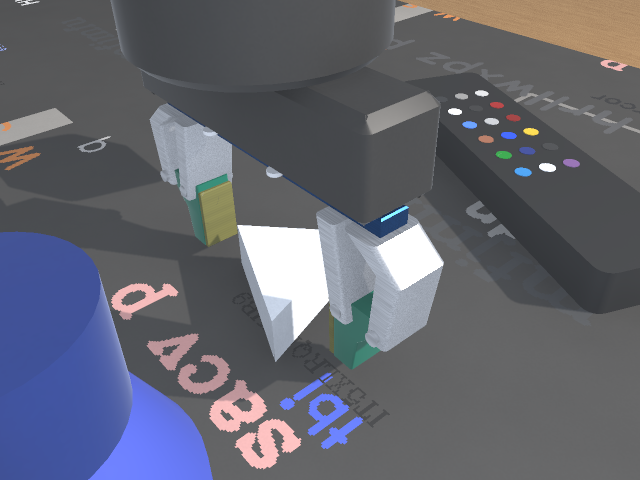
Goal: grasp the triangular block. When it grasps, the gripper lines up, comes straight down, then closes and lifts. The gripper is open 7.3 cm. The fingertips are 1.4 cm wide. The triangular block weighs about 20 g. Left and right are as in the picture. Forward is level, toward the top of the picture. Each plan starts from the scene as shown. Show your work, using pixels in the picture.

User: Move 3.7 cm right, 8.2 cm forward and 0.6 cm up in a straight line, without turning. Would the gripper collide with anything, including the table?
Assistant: Path of the gripper's tip: (278, 285) to (367, 159)
Height above the table: 0.9 cm to 1.5 cm
Nothing is in the way.
Answer: No.

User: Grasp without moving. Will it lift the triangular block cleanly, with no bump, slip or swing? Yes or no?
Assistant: Open fingertips: (223, 240) and (345, 340)
Their height above the table: 0.9 cm
Way in: clear.
The fingers overlap it by 1.0 cm from their tips.
Width at the pads: 4.7 cm
Once gripped, the pads press on it about 10° from head-on.
Weight: about 20 g
Center of mass: (290, 275), 0.7 cm horizontally from the middle of where it's gripped
The pads can hold that.
Answer: Yes
